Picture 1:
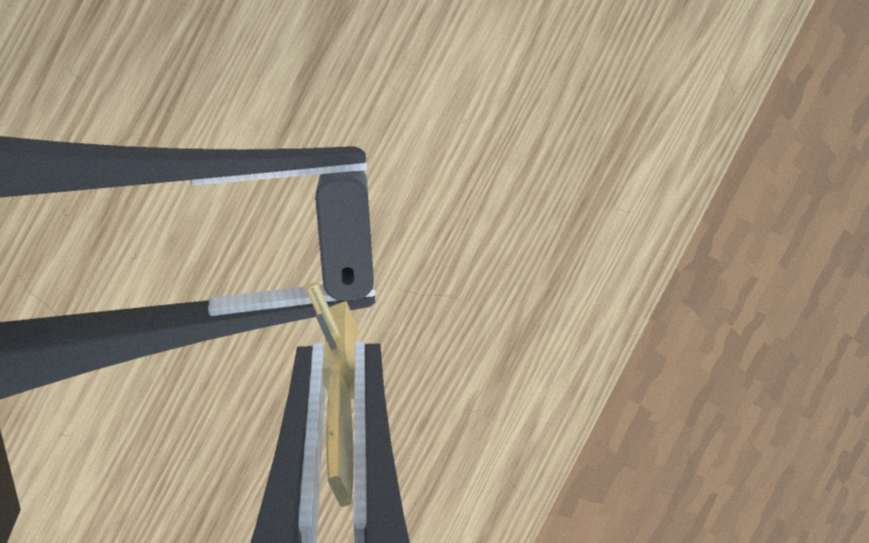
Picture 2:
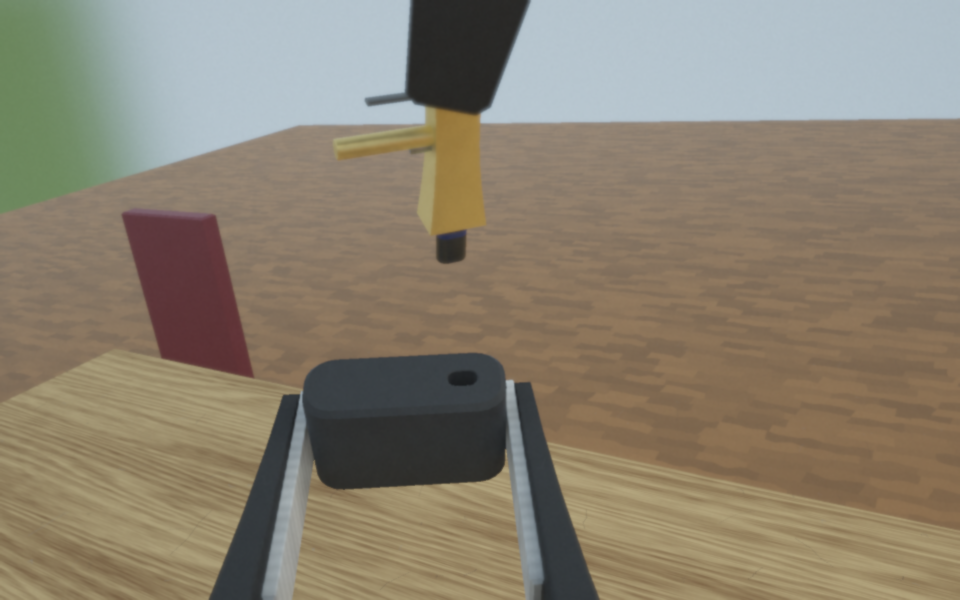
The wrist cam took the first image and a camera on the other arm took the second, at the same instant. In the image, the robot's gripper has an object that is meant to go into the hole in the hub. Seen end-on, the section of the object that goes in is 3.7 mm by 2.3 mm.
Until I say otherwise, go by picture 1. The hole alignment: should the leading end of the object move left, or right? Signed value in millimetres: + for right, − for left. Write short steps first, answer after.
Leading end at x=340, y=309, hole at x=347, y=276
Gap along the axis ≈ 21.9 mm
Pushed straight in, it lands at x=342, y=272
Its miss has a component of 5.5 px left
Scale that way ≈ 4.54 px/mm
Offset = 5.5 / 4.54 = 1.2 mm
Final answer: 1.2
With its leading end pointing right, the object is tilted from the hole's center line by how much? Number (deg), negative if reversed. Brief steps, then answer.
Leading end at x=340, y=309
50 mm back along its center line: x=339, y=461
If it were straight, that would be at x=332, y=448
The difference has a component of 7.7 px right
At about 7.57 px/mm, that's 7.7 / 7.57 = 1.0 mm
Its rear end leans asin(1.0 / 50) = 1° that way, so its leading end points left
Final answer: -1
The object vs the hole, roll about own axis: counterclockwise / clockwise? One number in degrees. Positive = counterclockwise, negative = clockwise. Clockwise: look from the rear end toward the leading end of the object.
18
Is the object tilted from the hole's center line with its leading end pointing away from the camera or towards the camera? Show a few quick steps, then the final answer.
Leading end at x=340, y=309
50 mm back along its center line: x=339, y=461
If it were straight, that would be at x=332, y=448
The difference has a component of 12.8 px away from the camera
At about 6.53 px/mm, that's 12.8 / 6.53 = 2.0 mm
Its rear end leans asin(2.0 / 50) = 2° that way, so its leading end points towards the camera
Final answer: Towards
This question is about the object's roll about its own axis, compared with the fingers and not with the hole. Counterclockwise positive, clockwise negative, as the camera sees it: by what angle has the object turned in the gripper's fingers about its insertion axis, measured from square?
19°
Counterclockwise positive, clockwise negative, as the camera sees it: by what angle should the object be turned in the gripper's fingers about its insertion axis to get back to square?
-19°
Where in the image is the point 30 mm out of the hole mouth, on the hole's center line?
x=345, y=329
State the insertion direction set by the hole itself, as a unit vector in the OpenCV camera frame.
[-0.10, -0.32, 0.94]
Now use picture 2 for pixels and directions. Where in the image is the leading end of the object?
x=450, y=257
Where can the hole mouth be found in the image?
x=462, y=377
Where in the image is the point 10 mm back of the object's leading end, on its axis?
x=451, y=186
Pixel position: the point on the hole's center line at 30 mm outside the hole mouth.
x=456, y=195
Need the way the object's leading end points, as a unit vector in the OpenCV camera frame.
[-0.03, 0.77, 0.63]
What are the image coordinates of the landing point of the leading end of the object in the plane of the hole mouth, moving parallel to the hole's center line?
x=455, y=383
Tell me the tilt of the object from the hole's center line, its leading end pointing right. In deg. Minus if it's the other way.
-2
